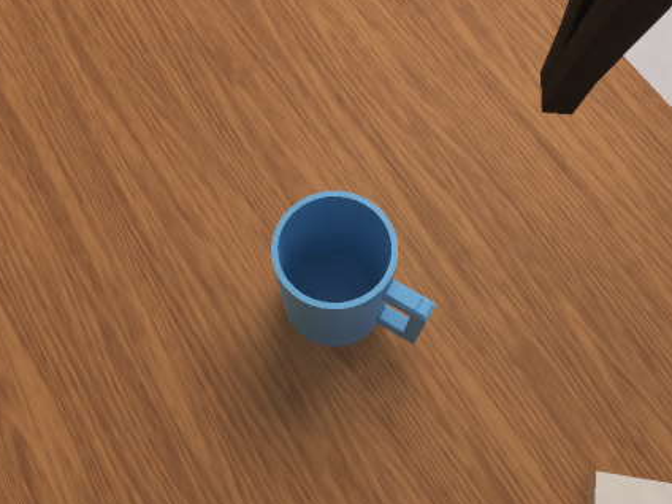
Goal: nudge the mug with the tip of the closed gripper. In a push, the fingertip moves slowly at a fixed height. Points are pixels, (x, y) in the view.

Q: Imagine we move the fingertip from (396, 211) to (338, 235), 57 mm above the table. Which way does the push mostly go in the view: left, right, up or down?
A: left

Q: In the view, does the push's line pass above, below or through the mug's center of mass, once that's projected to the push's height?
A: Above it

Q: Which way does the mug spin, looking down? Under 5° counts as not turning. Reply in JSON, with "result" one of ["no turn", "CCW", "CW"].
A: {"result": "CCW"}
